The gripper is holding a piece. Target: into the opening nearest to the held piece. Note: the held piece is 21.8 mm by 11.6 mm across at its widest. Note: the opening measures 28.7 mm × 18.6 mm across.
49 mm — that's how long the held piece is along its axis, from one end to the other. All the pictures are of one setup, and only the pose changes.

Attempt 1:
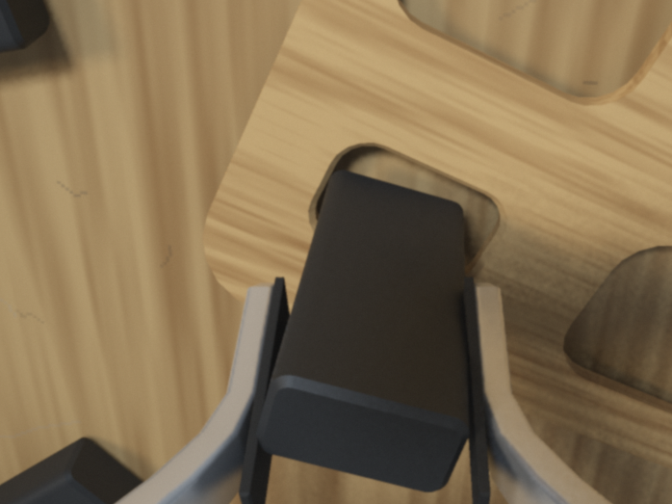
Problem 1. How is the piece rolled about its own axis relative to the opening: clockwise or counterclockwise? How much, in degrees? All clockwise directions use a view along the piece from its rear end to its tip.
10° counterclockwise

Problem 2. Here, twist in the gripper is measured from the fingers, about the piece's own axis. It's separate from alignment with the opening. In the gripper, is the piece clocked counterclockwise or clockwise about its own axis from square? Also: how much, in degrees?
17° clockwise

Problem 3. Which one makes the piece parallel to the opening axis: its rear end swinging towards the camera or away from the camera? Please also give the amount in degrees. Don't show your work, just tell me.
1° away

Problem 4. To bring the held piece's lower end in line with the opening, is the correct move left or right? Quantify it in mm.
2.7 mm right

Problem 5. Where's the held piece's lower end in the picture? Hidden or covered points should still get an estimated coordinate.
[391, 214]

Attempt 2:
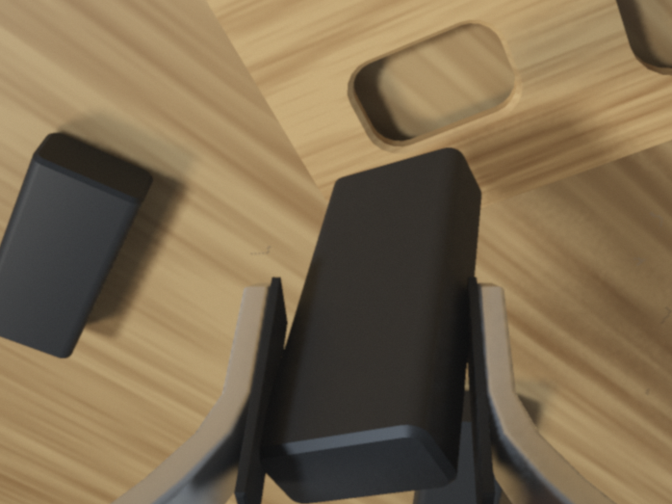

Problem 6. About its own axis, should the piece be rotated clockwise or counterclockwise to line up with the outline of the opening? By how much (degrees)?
0°

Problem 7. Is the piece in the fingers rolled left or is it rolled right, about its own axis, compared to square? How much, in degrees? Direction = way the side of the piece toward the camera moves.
24° left

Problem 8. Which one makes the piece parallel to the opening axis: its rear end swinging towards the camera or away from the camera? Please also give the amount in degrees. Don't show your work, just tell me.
7° towards

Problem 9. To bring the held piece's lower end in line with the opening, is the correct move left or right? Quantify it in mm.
5.1 mm right

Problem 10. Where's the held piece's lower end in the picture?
[407, 187]

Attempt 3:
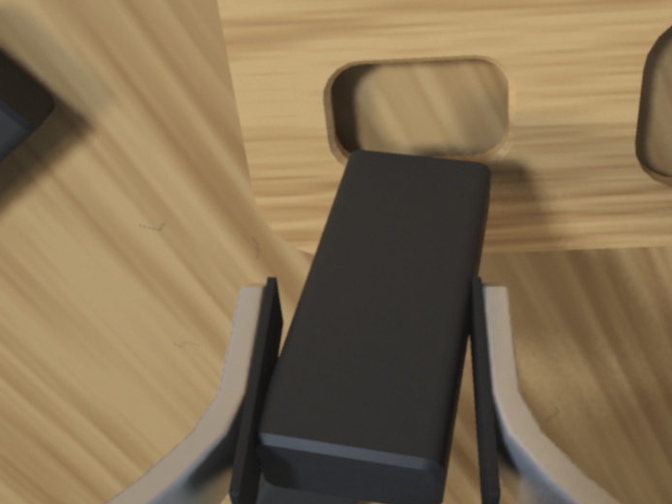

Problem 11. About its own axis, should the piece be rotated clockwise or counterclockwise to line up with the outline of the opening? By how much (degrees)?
3° counterclockwise

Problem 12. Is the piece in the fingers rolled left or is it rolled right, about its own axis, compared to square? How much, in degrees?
1° left

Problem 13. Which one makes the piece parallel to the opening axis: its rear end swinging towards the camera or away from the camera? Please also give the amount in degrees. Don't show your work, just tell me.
12° towards

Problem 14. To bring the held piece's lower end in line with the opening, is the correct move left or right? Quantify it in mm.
0.2 mm right

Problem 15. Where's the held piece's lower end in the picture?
[420, 180]

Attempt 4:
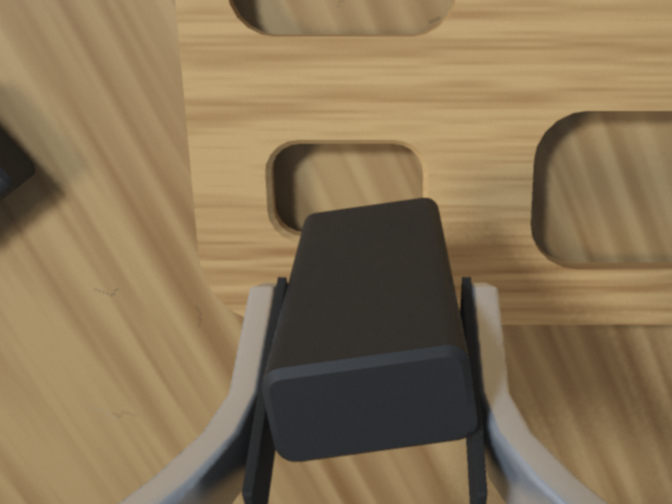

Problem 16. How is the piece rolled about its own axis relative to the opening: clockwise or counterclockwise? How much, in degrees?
8° counterclockwise

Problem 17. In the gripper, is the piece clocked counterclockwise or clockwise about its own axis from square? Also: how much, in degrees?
8° counterclockwise

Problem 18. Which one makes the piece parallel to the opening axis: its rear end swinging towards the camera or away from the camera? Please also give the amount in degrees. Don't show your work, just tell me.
0°

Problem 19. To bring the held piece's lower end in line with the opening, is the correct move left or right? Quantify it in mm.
6.0 mm left

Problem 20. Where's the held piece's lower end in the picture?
[374, 236]

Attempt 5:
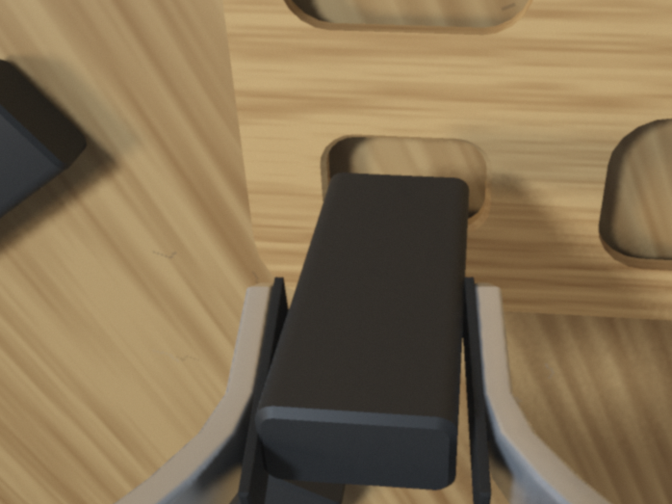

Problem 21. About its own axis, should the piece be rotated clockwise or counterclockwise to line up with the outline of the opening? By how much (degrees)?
0°

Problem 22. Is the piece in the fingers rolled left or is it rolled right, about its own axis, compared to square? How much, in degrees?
0°

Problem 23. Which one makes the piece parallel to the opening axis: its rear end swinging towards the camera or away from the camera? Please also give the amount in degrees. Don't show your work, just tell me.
0°

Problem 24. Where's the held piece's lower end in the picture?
[399, 203]

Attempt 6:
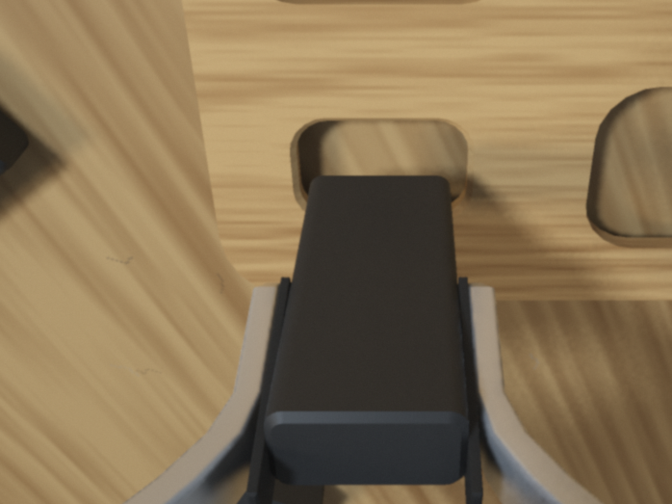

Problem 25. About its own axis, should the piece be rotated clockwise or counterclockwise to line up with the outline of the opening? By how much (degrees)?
0°

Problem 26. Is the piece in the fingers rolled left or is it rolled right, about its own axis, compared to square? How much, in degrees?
0°

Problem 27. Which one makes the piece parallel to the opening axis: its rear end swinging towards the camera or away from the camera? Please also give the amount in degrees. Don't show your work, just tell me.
0°

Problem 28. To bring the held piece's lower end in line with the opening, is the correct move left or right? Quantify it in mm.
0.0 mm

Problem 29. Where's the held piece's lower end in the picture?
[380, 203]
